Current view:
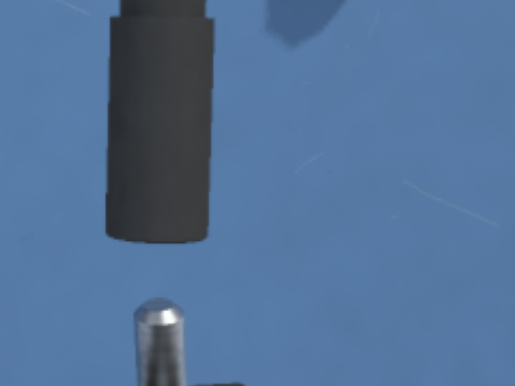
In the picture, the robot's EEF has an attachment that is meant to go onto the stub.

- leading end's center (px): [156, 236]
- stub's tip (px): [158, 304]
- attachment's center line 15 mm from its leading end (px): [160, 98]
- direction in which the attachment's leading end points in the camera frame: [-0.02, 1.00, 0.09]
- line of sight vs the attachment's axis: 82°
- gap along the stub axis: 10.8 mm
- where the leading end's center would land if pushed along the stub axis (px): [160, 326]

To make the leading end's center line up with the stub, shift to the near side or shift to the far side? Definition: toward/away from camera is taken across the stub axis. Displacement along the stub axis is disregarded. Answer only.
far side

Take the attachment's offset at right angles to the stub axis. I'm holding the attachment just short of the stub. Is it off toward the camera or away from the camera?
It's off toward the camera.

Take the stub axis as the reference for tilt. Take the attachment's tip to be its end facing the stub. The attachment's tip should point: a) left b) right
b

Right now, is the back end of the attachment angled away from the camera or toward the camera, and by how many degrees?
Away from the camera, 14 degrees
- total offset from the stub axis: 5.6 mm
